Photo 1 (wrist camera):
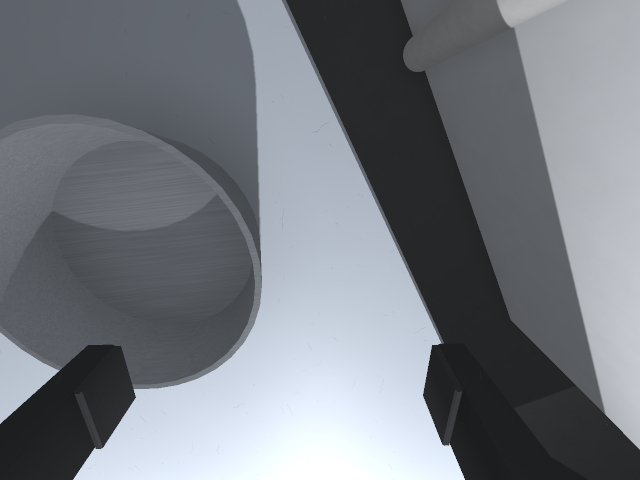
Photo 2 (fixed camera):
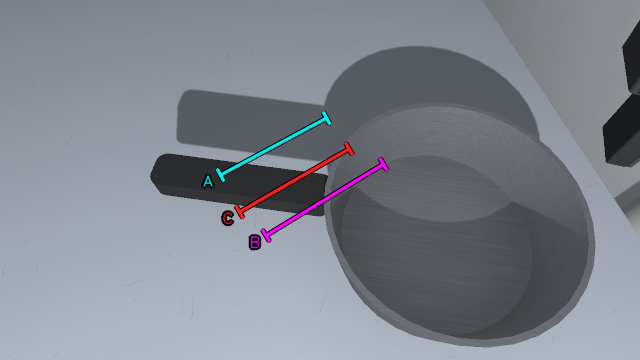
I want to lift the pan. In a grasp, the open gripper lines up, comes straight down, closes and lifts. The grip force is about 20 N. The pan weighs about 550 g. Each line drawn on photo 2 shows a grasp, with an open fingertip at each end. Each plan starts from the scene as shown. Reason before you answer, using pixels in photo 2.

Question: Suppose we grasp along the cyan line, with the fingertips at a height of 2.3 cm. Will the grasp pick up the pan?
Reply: Open fingertips: (220, 175) and (326, 118)
Way in: a finger hits the pan at (217, 168).
Answer: No.

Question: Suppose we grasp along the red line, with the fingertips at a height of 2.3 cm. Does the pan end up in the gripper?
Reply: Open fingertips: (239, 211) and (349, 148)
Way in: a finger hits the pan at (360, 135).
Answer: No.
